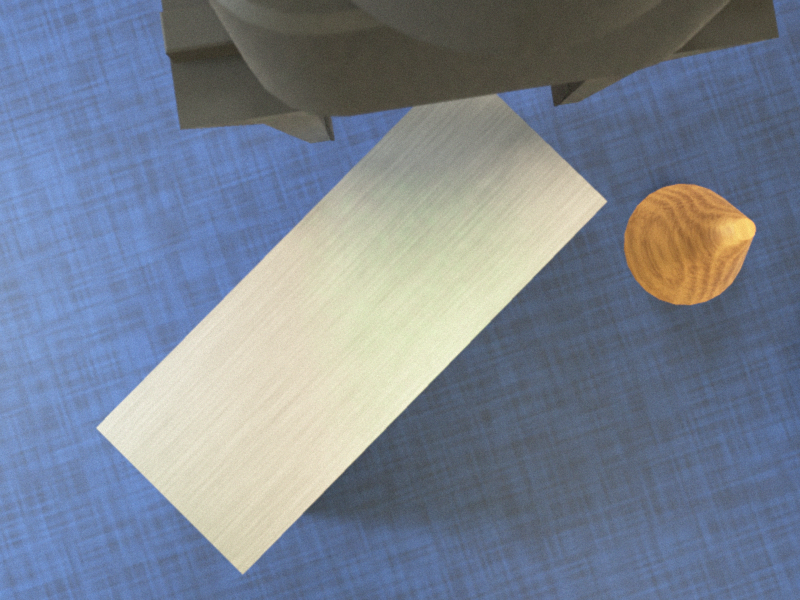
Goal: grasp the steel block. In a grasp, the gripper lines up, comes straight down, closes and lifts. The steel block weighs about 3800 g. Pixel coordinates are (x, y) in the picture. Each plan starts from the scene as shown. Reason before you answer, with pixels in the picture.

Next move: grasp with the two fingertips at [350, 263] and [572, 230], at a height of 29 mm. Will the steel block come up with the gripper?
Way in: a finger hits the steel block at [600, 208].
Answer: No.

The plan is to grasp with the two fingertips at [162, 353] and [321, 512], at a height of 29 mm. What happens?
Way in: clear.
The fingers overlap it by 28 mm from their tips.
Width at the pads: 57 mm
Once gripped, the pads press on it head-on.
Weight: about 3800 g
Center of mass: [359, 314], 54 mm horizontally from the middle of where it's gripped
That's more twist than the pads can resist.
Answer: It swings in the fingers, since they grip too far from its center of mass.
